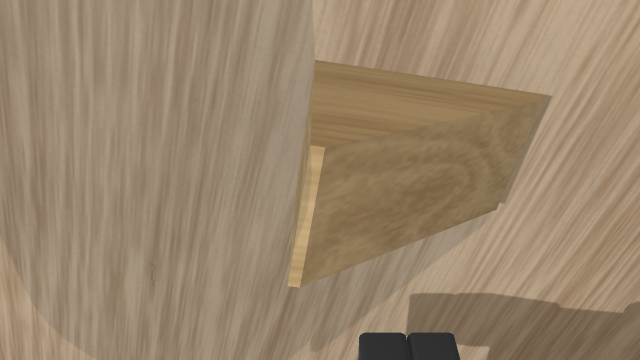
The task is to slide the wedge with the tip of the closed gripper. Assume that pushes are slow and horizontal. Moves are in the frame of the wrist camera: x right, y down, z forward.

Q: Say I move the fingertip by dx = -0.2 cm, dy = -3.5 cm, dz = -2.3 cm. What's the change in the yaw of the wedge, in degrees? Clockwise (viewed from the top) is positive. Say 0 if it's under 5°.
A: -10
